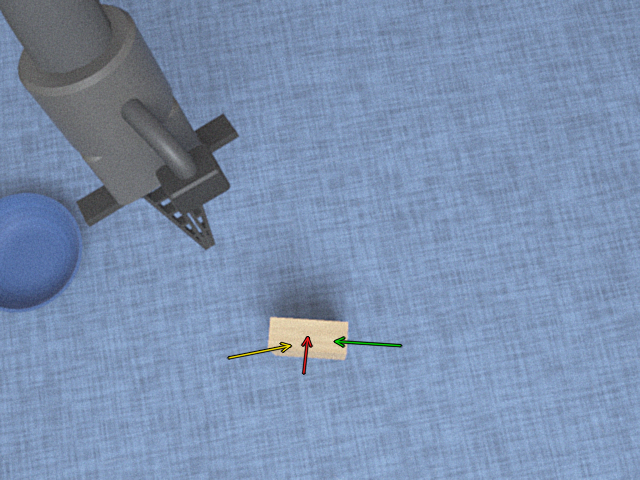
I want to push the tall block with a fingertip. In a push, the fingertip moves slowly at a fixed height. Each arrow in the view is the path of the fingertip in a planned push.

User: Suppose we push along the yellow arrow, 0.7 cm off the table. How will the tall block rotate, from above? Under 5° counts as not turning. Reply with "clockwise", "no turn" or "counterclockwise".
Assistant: no turn
